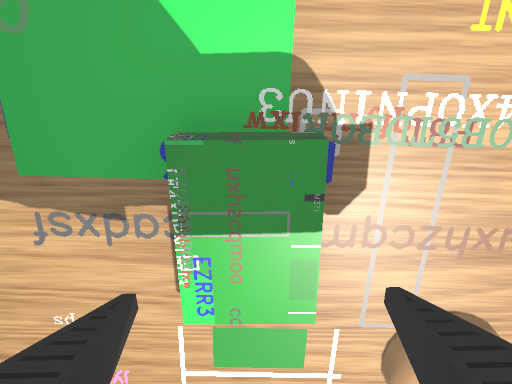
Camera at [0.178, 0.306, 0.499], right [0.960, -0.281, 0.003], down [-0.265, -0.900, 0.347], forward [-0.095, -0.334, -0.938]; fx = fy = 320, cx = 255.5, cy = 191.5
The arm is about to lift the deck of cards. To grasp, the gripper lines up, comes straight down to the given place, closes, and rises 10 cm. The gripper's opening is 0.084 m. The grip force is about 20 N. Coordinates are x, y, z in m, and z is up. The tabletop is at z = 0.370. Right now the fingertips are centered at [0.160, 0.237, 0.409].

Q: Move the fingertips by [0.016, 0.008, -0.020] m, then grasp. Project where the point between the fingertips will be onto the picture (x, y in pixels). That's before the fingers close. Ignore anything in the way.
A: [294, 236]

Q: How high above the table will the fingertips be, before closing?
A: 0.019 m

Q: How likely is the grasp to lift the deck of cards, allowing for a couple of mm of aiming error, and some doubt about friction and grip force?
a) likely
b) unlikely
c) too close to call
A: b

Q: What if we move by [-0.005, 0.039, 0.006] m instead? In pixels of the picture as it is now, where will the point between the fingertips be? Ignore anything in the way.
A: [205, 206]

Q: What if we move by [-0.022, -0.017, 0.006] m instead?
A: [212, 362]
